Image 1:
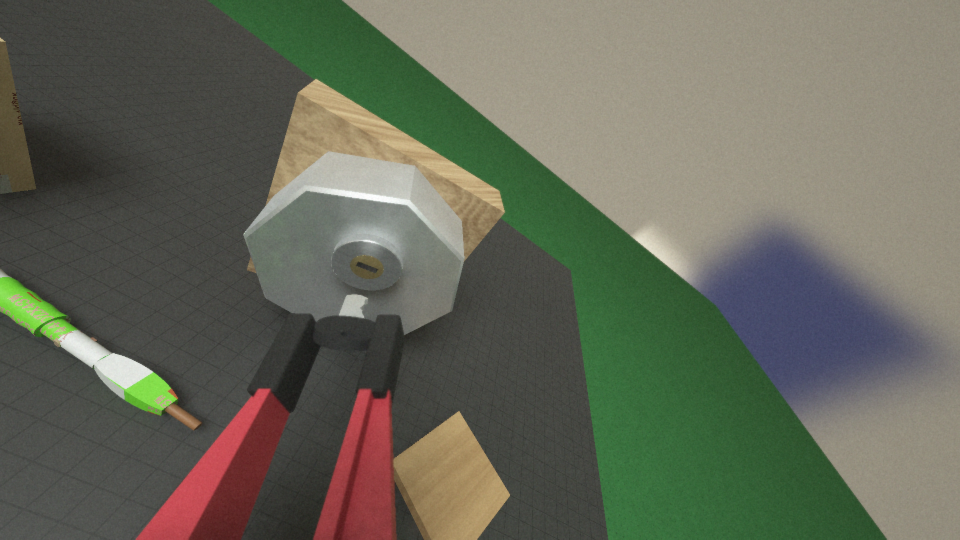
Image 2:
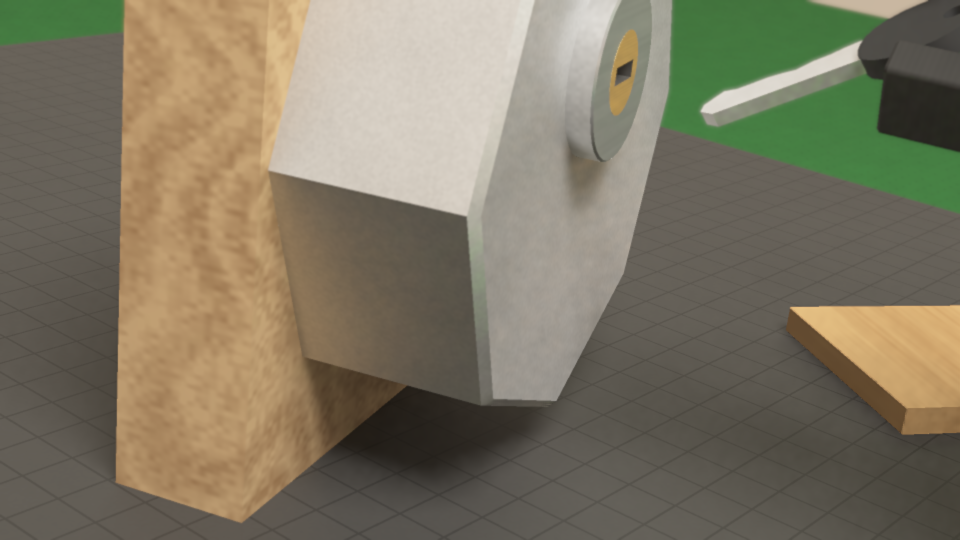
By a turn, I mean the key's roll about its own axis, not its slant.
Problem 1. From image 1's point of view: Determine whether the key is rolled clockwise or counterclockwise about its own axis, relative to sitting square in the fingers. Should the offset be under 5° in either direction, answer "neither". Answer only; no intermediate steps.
Clockwise
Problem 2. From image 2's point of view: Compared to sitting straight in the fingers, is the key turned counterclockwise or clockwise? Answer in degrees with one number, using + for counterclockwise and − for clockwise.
-12.2
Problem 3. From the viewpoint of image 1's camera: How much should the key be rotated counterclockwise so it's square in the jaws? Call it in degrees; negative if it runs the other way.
+12.2
